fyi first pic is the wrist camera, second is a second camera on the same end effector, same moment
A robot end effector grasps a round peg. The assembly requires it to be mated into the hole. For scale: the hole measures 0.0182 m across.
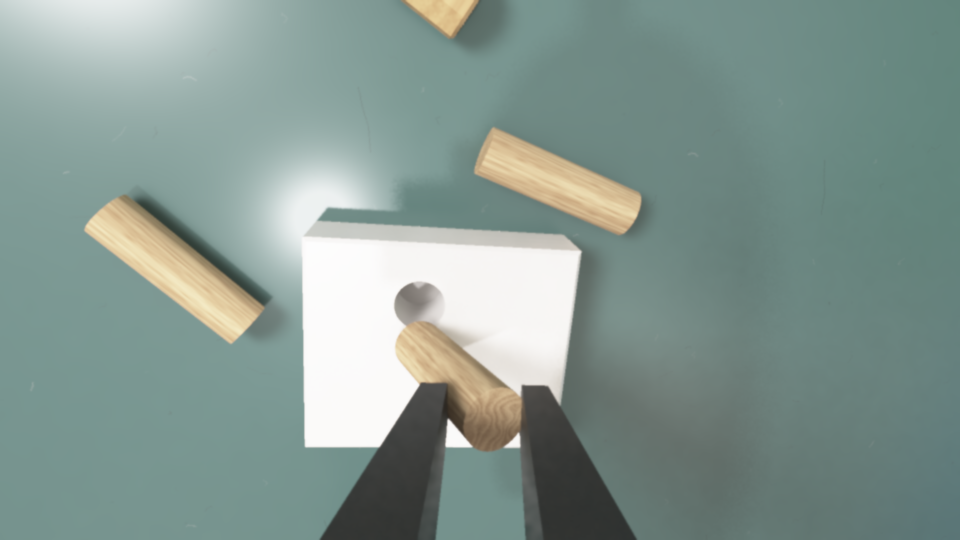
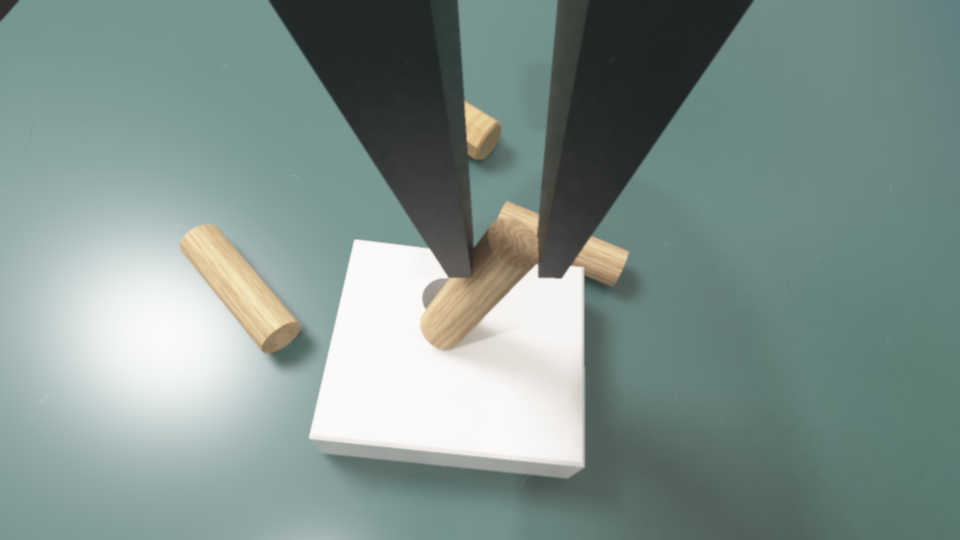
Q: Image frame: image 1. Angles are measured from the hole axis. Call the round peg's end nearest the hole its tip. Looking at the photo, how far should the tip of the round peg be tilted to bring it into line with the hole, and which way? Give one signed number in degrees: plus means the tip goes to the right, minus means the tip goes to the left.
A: 19°
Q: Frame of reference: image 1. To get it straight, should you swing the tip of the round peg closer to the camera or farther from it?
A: closer
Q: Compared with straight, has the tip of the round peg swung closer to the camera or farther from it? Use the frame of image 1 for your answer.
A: farther
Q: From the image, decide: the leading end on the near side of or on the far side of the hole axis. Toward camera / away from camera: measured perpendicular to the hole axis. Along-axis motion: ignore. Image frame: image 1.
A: far side
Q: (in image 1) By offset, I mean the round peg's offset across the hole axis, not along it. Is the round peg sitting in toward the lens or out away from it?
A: out
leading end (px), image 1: [418, 345]
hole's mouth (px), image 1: [419, 305]
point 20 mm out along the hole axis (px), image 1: [419, 327]
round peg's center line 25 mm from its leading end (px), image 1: [444, 370]
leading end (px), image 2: [441, 327]
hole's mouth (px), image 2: [444, 298]
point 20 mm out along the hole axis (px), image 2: [446, 274]
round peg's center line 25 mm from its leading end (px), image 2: [468, 297]
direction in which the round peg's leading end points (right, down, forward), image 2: [-0.42, 0.48, 0.77]
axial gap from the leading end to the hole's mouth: 3.1 mm
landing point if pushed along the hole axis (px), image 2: [441, 330]
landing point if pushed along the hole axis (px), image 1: [418, 341]
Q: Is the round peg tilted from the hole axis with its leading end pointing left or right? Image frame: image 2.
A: left
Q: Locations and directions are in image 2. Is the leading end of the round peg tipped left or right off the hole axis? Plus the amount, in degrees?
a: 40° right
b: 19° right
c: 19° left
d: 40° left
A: c
